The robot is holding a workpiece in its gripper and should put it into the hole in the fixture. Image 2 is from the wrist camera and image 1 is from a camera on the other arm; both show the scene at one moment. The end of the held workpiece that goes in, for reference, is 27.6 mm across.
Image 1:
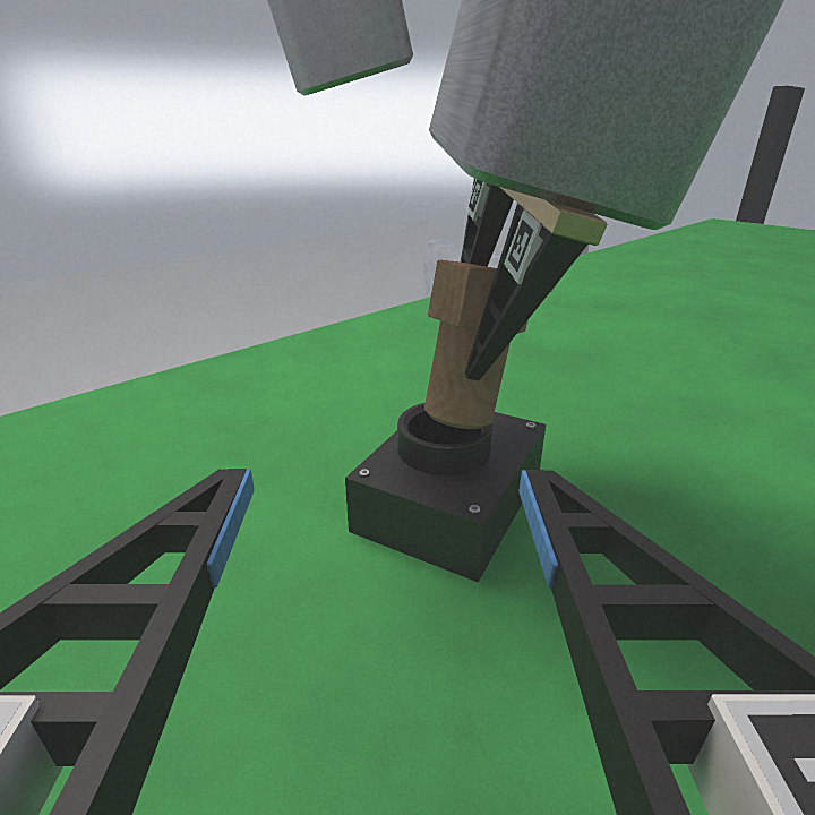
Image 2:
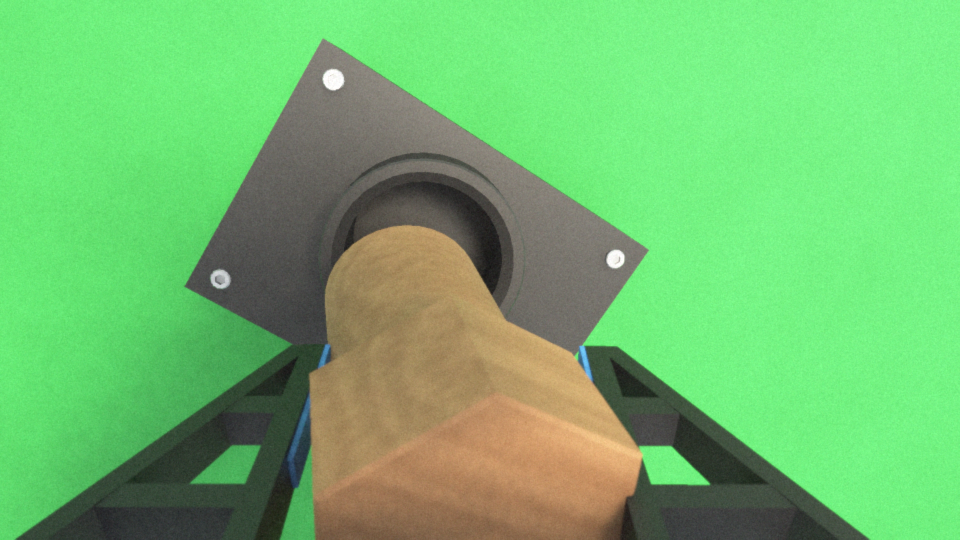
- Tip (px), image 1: [457, 418]
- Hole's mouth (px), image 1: [444, 422]
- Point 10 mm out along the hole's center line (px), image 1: [445, 400]
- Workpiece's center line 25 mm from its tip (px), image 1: [469, 357]
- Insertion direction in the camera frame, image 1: [0.00, 0.88, 0.47]
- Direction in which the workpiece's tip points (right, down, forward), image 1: [-0.17, 0.94, 0.30]
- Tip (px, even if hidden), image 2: [402, 292]
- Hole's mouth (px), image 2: [423, 263]
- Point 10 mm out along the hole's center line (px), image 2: [423, 277]
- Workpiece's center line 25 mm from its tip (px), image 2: [425, 367]
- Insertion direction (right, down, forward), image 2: [-0.08, -0.26, 0.96]
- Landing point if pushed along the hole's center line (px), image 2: [402, 286]
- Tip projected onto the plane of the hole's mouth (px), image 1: [456, 426]
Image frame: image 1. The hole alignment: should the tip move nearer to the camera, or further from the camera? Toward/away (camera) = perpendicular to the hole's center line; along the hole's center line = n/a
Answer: Further
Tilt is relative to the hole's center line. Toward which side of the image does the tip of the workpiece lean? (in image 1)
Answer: Left
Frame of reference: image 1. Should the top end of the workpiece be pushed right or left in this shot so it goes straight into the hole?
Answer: Left.
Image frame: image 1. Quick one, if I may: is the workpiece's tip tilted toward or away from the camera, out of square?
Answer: Toward
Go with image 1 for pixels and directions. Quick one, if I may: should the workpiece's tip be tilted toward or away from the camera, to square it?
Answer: Away
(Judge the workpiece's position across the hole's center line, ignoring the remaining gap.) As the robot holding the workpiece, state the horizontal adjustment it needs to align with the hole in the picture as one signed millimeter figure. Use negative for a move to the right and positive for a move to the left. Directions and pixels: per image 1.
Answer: +5.0 mm
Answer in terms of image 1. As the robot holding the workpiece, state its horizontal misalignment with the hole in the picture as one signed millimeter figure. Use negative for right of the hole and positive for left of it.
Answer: -5.0 mm
